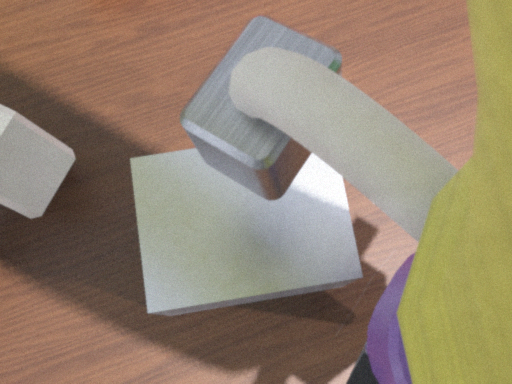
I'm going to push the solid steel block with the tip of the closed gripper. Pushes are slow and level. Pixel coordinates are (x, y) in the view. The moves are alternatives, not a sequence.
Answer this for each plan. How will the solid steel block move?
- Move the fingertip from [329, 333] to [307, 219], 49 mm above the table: It slides, and turns counterclockwise by about 30° (seen from above).
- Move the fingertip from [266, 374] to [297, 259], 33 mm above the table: It slides, and turns counterclockwise by about 30° (seen from above).
